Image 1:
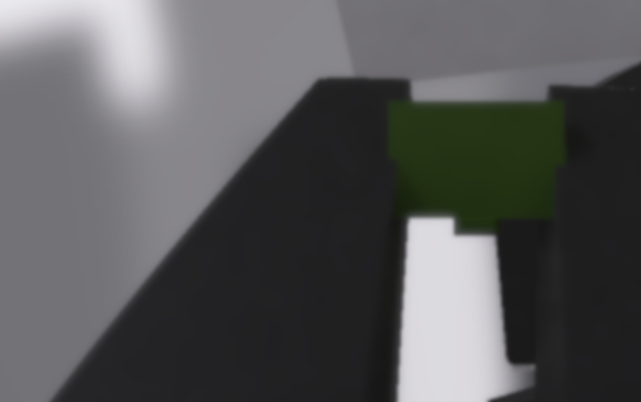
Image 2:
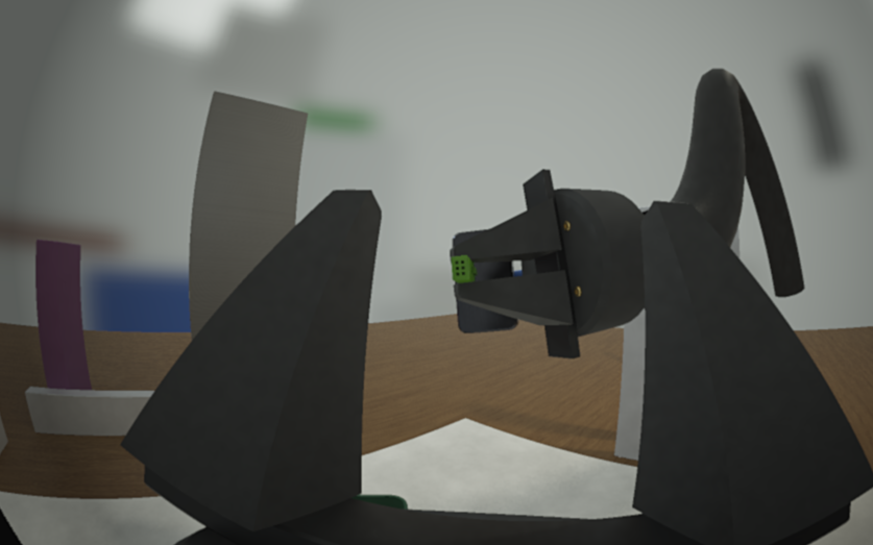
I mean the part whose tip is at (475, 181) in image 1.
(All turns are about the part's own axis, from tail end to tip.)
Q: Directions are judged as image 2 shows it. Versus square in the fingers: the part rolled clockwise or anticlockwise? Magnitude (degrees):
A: 2 deg clockwise
